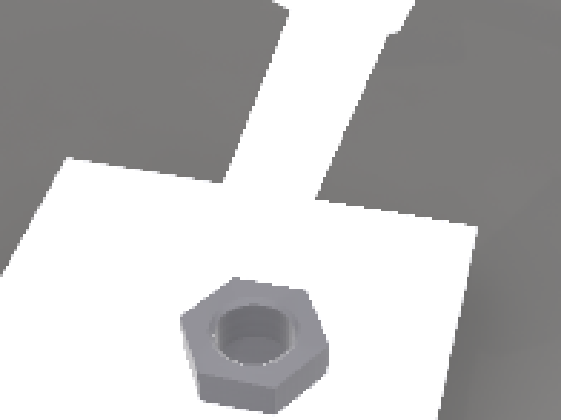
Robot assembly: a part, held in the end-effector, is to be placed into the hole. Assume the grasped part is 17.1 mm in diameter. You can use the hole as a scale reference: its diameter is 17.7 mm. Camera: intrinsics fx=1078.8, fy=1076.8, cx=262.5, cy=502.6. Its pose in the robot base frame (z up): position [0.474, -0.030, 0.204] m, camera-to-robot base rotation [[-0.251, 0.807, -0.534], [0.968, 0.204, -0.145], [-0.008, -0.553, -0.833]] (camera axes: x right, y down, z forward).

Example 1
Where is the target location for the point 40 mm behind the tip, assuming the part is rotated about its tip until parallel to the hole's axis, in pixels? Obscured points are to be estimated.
[242, 61]

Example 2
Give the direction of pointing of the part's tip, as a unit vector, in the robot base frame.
[0.42, -0.29, -0.86]

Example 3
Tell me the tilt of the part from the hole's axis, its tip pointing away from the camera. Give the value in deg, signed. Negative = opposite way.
-21

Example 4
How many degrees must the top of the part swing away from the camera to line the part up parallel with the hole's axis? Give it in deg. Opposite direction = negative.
-21

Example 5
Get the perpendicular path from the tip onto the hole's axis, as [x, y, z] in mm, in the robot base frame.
[-2.6, 0.2, 0.0]

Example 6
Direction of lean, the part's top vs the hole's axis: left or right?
Right

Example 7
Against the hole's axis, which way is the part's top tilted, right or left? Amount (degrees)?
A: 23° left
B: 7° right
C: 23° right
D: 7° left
C

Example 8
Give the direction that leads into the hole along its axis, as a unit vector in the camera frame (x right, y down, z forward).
[0.01, 0.55, 0.83]

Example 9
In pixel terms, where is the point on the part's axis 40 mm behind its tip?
[330, 43]

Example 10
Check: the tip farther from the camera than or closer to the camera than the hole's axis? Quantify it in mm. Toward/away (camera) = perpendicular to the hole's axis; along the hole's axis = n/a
Closer, 2.4 mm

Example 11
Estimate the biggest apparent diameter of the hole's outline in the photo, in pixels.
80 px

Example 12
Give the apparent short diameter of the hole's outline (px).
59 px

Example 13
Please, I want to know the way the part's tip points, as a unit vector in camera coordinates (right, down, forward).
[-0.38, 0.76, 0.53]

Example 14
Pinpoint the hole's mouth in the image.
[253, 330]

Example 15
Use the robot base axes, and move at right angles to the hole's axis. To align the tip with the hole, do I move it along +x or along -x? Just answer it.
-x

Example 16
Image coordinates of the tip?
[247, 243]

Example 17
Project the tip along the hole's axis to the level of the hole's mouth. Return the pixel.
[249, 338]

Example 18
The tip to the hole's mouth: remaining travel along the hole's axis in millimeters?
27.7 mm

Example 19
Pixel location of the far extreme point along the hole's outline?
[253, 300]

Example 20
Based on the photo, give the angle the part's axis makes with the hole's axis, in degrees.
31°
